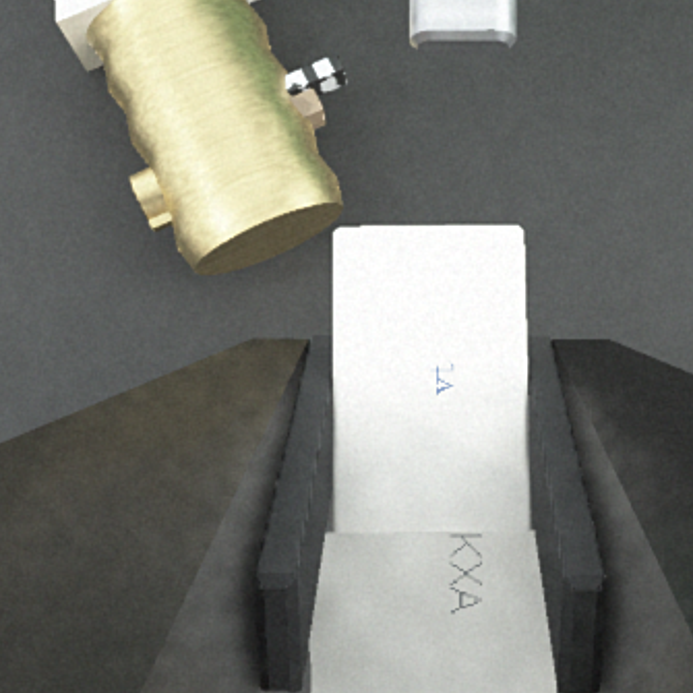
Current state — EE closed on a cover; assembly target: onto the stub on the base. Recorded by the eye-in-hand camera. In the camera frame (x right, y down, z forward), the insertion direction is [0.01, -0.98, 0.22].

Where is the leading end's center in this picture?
[428, 243]
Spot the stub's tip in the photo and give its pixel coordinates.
[462, 47]
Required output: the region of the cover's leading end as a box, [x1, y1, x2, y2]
[332, 223, 524, 262]
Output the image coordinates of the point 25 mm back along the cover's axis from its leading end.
[432, 665]
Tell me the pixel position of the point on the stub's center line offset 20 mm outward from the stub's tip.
[464, 374]
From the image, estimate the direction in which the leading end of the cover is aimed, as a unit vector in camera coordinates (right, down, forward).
[-0.01, -0.98, 0.21]
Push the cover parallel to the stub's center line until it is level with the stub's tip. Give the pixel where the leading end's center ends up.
[428, 74]
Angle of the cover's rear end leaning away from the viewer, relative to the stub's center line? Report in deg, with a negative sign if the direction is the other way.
0
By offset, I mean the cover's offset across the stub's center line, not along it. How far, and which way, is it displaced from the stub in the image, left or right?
2 mm left
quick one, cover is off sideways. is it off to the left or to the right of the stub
to the left
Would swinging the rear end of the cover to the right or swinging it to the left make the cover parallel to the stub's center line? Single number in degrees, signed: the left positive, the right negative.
1
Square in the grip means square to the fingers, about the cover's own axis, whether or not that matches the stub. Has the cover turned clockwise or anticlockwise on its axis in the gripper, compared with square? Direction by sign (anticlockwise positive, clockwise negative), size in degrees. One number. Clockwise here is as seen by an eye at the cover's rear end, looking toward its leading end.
0
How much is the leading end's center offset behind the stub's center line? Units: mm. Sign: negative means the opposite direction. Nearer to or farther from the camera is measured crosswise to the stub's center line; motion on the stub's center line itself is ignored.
4
